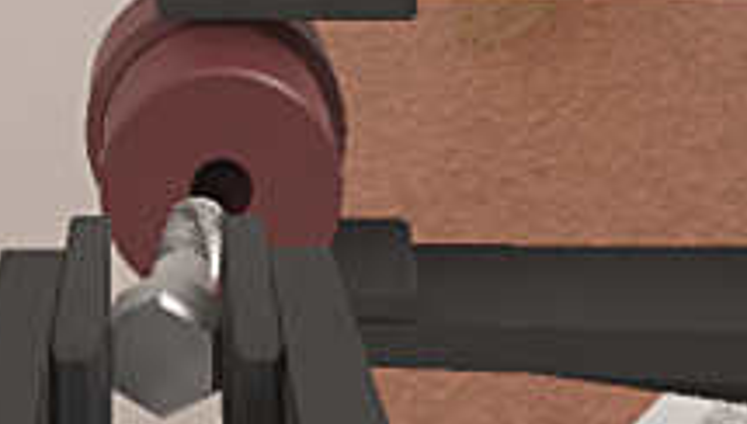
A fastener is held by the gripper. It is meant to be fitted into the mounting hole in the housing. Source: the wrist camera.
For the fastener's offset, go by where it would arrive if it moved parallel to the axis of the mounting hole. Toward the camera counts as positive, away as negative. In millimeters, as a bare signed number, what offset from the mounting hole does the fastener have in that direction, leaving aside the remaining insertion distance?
2.7

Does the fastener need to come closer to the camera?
No.

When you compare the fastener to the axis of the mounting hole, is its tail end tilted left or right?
Left

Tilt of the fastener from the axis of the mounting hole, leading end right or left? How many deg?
7° right

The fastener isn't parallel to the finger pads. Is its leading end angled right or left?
Right

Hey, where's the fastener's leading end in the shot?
[198, 226]

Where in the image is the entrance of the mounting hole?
[221, 190]

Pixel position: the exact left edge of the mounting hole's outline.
[189, 192]

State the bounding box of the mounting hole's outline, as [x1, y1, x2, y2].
[189, 158, 253, 221]

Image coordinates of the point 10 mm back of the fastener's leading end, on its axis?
[180, 291]

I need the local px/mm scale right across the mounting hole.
13.8

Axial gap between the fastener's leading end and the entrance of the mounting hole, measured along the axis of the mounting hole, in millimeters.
13.2 mm

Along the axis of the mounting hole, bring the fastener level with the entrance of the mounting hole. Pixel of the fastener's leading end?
[194, 155]

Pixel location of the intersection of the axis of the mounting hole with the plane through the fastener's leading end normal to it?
[228, 264]

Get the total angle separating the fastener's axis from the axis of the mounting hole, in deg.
7
